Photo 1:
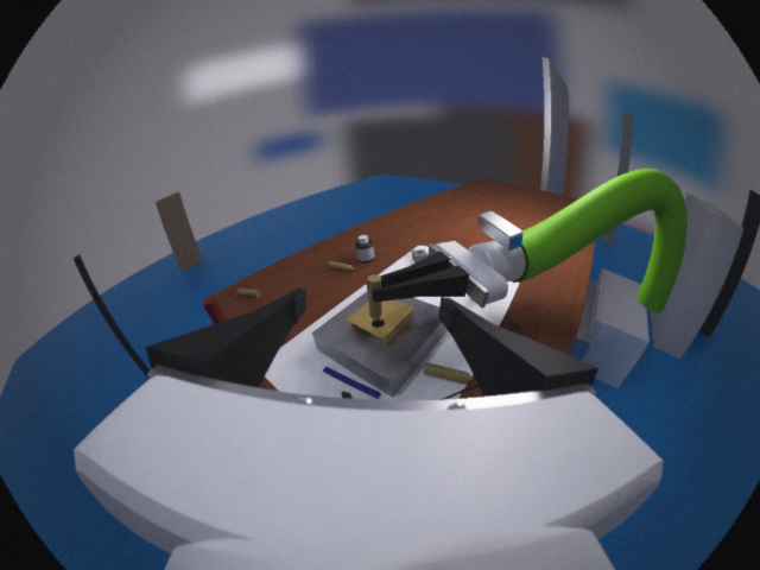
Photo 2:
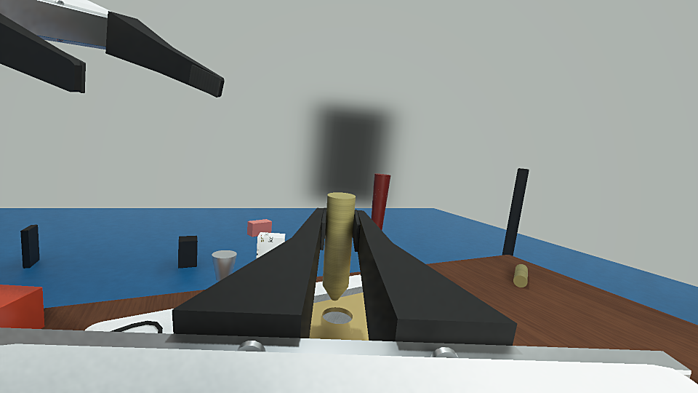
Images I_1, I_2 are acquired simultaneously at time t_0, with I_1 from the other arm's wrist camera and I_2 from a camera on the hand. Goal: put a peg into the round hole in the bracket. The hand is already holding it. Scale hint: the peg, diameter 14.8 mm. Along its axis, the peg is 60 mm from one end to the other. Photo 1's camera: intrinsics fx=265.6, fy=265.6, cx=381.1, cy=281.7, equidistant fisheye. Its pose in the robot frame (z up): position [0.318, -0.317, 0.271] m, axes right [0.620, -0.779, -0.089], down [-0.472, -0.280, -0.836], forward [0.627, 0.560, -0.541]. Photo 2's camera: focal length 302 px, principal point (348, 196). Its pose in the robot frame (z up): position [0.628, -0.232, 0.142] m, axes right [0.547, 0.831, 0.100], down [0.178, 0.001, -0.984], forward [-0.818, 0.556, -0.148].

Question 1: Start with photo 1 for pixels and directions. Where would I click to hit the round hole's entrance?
(378, 323)
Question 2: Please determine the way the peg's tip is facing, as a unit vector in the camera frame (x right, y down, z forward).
[0.01, 0.84, 0.55]
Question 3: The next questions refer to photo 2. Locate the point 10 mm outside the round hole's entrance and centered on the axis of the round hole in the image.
(339, 298)
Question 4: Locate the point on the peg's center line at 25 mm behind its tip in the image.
(337, 257)
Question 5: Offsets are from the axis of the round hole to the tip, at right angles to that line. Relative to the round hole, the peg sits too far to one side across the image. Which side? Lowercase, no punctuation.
left
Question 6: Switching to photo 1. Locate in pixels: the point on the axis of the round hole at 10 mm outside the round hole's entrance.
(377, 316)
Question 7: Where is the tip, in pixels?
(375, 320)
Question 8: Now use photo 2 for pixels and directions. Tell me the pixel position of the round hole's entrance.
(337, 315)
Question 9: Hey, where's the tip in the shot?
(334, 298)
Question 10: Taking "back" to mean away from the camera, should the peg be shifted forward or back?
forward
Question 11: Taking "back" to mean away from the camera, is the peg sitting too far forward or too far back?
too far back
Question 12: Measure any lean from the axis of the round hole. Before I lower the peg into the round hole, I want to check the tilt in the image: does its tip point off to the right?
Yes
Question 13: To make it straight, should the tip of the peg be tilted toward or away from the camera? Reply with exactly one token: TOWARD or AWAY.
TOWARD
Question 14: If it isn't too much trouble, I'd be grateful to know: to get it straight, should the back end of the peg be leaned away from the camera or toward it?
Away
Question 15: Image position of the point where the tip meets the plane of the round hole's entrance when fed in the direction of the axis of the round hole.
(333, 311)
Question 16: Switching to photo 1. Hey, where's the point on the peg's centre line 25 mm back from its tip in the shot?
(375, 303)
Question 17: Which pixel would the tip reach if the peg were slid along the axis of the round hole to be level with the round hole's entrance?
(376, 324)
